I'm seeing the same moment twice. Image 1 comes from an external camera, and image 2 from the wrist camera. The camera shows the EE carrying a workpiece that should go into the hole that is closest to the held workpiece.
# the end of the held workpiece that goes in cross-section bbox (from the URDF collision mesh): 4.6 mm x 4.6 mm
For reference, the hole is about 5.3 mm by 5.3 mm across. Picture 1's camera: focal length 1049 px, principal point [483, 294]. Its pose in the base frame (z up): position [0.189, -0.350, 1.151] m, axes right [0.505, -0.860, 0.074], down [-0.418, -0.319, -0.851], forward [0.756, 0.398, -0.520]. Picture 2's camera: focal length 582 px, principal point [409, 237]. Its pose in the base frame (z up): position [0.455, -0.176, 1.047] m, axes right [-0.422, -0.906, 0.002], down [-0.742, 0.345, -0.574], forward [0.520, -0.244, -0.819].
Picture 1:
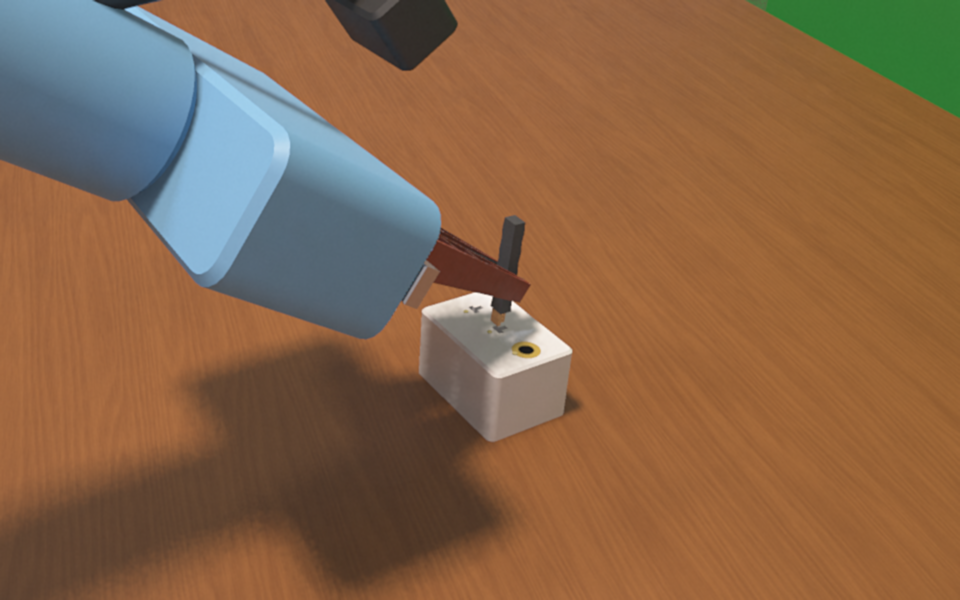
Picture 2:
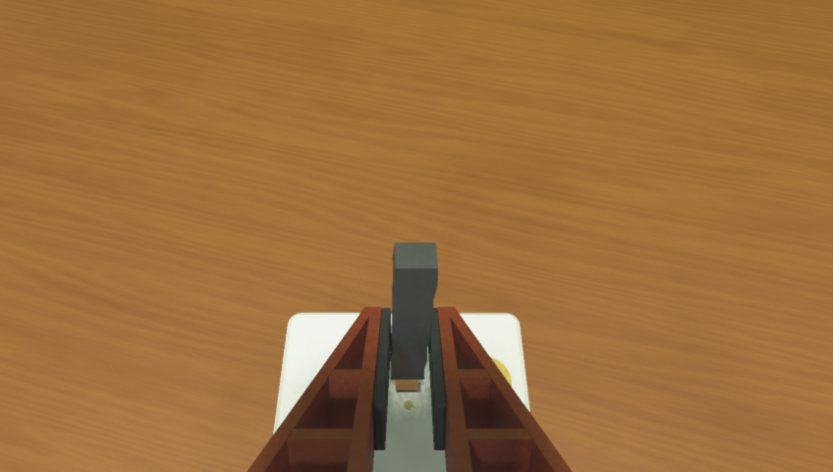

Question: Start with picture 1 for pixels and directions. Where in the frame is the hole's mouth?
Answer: [500, 328]

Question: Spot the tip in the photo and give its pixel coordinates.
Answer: [498, 322]

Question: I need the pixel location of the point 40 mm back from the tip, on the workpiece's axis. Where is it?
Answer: [512, 232]

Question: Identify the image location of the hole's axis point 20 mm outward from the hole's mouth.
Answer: [505, 285]

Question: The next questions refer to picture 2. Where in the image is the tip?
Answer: [406, 380]

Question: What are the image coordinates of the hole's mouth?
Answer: [408, 380]

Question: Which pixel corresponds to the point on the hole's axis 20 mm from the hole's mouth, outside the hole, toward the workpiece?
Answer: [408, 341]

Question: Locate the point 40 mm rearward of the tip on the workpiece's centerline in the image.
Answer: [414, 275]

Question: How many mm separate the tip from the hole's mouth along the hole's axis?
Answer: 3.0 mm

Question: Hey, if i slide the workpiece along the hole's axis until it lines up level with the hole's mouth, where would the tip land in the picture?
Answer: [406, 385]

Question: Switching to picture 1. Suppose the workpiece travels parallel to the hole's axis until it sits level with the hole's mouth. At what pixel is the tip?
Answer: [497, 328]

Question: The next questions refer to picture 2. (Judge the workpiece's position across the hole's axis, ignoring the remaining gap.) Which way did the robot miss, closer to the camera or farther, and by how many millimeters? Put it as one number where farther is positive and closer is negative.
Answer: -1.1 mm

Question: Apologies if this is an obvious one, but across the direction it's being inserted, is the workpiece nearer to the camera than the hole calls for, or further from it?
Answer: nearer

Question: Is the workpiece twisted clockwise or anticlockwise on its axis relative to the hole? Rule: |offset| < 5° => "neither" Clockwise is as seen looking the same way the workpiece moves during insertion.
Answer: neither

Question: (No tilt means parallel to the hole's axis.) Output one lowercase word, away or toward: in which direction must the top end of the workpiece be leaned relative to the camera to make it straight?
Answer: toward

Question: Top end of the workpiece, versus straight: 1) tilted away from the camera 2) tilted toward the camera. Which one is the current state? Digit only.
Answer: 1

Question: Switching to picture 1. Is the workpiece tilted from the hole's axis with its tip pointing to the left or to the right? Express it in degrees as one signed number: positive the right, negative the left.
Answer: -3
